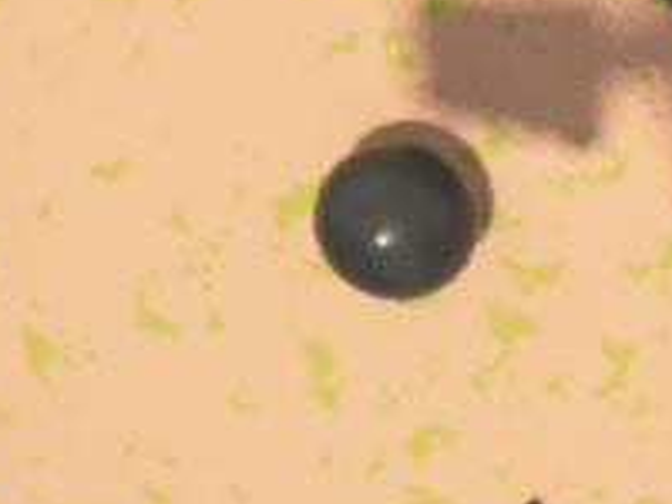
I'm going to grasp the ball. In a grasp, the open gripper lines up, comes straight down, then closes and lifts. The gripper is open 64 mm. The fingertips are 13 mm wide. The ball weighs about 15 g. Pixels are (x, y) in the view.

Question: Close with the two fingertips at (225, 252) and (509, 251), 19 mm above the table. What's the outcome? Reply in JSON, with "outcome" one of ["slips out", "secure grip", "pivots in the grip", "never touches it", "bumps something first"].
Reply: {"outcome": "secure grip"}
